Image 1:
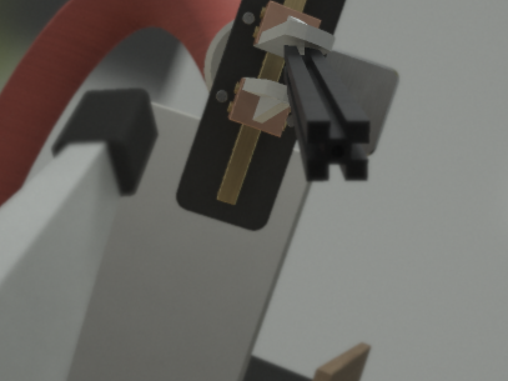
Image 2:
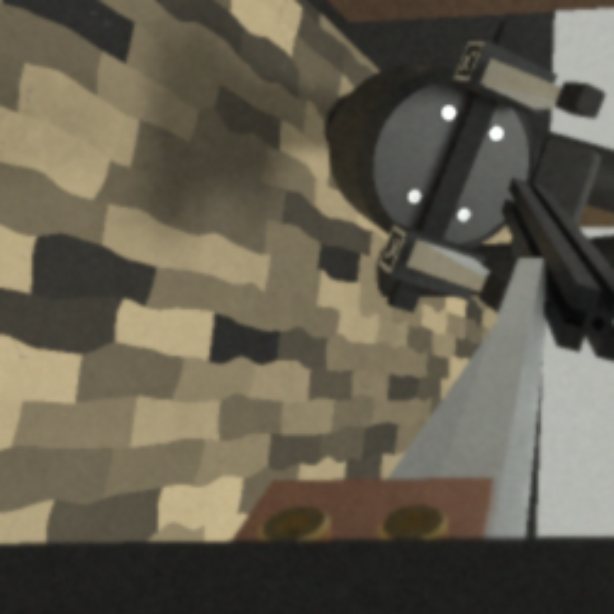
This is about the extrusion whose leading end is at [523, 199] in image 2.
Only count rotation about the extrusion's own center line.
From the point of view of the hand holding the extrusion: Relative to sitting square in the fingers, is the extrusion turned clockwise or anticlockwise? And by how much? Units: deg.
19.7° clockwise

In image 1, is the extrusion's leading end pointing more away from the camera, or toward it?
Toward

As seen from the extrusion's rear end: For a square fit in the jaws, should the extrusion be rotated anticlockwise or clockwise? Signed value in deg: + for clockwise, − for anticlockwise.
-19.7
